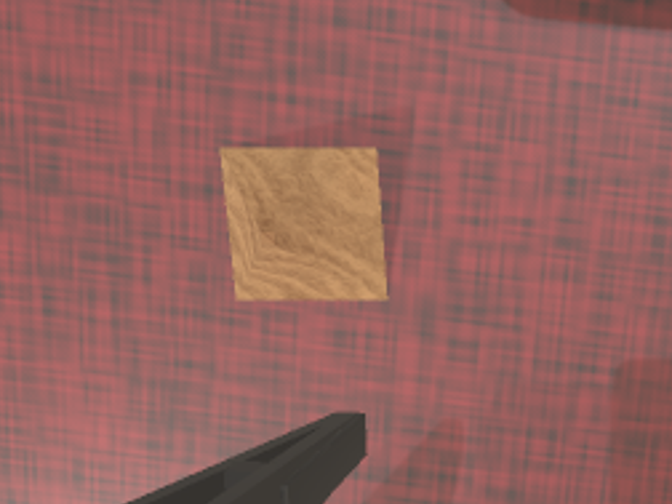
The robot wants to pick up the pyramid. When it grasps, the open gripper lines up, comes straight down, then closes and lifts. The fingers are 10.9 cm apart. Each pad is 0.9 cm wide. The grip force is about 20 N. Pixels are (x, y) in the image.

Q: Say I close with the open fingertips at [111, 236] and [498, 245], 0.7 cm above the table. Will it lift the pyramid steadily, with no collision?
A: No.
